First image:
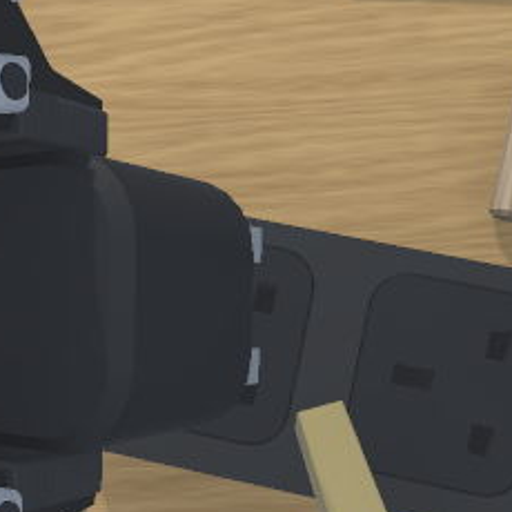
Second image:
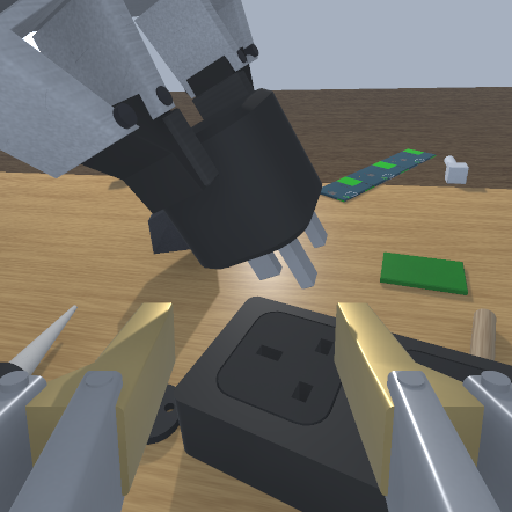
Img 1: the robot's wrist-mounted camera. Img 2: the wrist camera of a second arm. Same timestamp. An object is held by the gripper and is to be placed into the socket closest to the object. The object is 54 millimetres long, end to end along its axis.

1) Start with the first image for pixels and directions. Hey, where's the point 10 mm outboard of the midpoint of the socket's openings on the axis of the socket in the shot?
[212, 335]
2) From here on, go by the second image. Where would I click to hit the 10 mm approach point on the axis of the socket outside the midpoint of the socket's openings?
[288, 337]
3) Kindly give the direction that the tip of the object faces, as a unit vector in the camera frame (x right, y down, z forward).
[0.50, 0.81, 0.30]
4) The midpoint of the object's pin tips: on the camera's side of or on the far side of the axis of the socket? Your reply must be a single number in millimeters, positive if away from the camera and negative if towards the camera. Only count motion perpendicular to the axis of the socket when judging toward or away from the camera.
+5
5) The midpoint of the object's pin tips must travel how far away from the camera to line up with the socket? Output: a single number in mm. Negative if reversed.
-5
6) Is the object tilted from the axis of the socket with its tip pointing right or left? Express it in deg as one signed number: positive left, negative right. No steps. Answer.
-27
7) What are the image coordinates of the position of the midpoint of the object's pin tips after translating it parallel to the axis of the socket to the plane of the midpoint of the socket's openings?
[292, 348]
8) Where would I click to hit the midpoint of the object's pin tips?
[290, 268]
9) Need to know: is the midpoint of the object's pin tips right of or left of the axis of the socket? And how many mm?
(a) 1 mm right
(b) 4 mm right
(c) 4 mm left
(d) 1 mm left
a
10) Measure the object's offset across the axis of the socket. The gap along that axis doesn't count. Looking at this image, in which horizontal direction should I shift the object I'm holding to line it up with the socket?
To the left.
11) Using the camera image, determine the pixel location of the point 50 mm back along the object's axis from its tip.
[210, 136]
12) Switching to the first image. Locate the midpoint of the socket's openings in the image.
[214, 335]
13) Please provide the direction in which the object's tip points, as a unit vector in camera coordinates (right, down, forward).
[0.55, 0.00, 0.84]
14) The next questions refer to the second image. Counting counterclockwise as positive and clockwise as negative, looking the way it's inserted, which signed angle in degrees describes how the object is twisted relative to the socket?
10°
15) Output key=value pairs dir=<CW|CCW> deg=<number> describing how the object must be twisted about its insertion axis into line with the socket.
dir=CW deg=10
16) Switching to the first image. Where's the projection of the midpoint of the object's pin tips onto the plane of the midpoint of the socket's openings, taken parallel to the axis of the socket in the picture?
[215, 312]
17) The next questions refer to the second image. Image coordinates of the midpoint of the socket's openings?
[288, 359]
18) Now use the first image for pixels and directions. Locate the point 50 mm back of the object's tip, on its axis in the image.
[29, 301]
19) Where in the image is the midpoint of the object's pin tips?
[207, 304]
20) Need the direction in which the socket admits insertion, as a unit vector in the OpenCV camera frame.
[0.10, 0.04, 0.99]
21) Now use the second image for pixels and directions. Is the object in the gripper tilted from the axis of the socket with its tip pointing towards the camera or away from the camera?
Towards
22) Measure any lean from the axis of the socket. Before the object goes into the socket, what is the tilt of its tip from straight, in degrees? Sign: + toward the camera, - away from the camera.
+4°
